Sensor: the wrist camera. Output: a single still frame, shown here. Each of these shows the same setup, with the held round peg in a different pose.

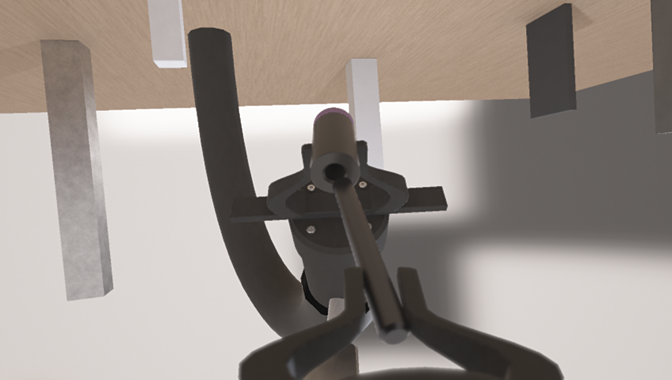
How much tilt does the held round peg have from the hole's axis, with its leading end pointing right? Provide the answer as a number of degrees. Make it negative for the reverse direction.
-9
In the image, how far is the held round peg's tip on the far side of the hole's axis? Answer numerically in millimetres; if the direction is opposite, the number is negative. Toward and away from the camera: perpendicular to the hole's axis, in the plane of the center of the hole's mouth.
4
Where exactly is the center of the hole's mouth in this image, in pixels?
[335, 173]
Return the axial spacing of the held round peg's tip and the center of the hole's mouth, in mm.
3

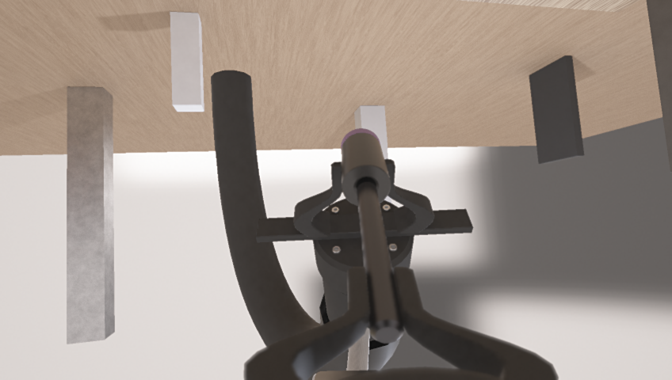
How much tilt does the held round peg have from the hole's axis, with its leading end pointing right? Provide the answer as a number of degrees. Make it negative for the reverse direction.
0
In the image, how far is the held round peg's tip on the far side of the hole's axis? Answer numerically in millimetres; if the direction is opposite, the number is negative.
0
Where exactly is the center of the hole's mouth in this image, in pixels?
[366, 186]
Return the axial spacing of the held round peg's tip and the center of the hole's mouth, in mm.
2

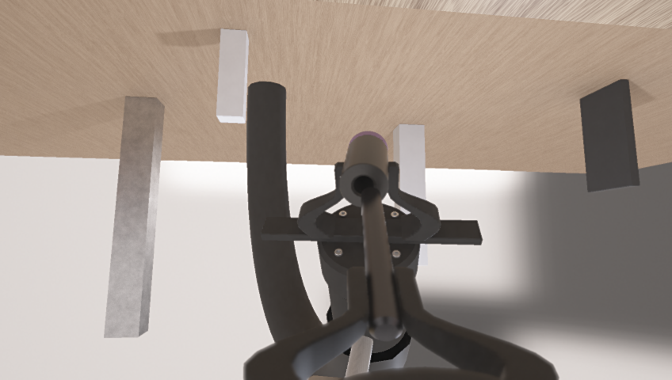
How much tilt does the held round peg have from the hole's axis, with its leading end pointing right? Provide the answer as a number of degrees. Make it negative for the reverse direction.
-5
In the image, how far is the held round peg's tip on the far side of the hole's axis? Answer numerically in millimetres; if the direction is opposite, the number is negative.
4
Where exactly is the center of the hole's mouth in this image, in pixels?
[363, 186]
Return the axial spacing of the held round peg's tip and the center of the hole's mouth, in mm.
0

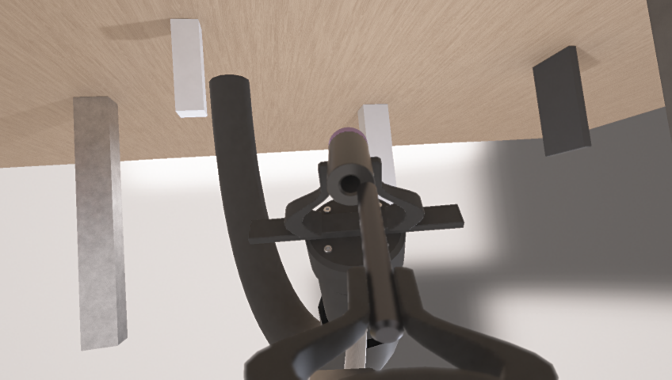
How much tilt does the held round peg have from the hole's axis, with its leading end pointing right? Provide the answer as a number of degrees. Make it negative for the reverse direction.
0
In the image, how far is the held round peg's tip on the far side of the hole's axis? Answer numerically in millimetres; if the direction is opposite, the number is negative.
1
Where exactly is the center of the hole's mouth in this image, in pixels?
[350, 185]
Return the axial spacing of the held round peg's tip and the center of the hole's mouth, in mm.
3

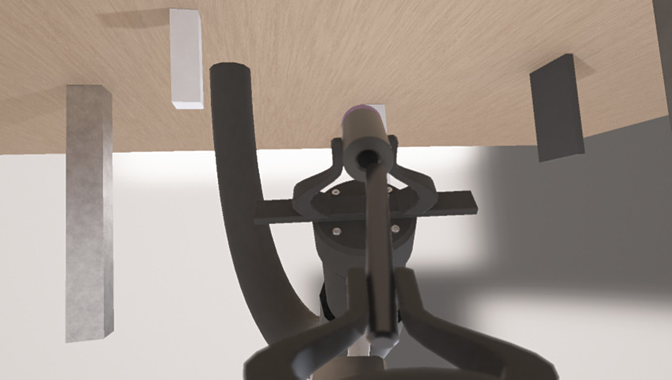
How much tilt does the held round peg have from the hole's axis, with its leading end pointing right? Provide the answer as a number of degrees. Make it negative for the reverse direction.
6
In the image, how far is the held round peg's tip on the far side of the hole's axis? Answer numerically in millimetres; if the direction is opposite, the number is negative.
4
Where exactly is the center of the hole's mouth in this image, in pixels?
[368, 160]
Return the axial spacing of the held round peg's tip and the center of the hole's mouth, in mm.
3

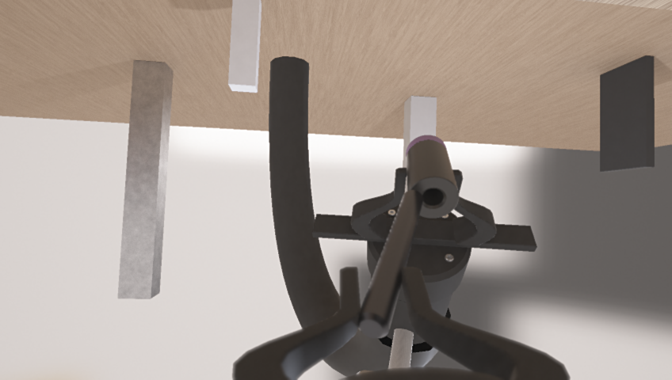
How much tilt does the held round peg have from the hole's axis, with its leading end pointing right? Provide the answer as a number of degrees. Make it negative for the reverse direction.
9
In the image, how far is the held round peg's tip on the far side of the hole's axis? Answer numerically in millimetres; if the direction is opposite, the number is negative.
-3
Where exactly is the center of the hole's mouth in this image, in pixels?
[433, 198]
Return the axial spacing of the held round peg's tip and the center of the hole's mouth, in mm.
2

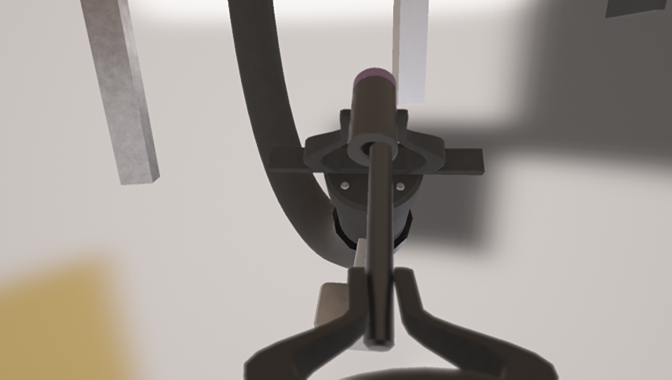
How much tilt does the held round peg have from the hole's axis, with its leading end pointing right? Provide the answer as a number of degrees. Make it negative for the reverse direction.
0
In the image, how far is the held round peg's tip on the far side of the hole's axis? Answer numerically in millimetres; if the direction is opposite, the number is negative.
-10
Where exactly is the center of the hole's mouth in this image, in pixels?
[372, 150]
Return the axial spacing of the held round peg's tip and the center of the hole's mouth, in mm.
7

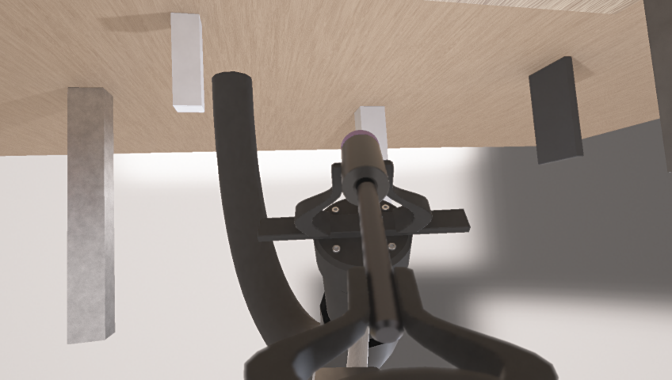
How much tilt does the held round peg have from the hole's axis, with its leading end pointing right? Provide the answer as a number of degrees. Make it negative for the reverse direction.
0
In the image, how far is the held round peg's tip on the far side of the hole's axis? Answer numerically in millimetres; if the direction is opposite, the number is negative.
-2
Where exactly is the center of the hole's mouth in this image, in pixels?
[365, 187]
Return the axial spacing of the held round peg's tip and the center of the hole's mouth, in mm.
6
